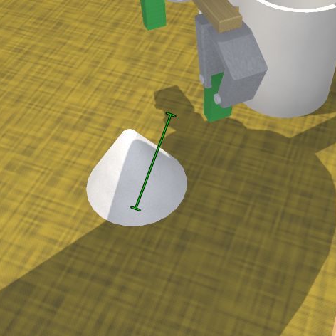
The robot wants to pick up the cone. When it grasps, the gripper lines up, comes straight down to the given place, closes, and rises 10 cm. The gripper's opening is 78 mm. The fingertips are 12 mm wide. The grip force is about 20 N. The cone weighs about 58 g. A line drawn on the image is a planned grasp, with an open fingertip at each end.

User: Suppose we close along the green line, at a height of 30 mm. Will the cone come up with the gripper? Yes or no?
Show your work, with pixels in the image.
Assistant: Open fingertips: [135, 208] and [170, 114]
Way in: clear.
The fingers overlap it by 11 mm from their tips.
They meet a corner or a slope.
That's too steep for friction to hold.
Answer: No
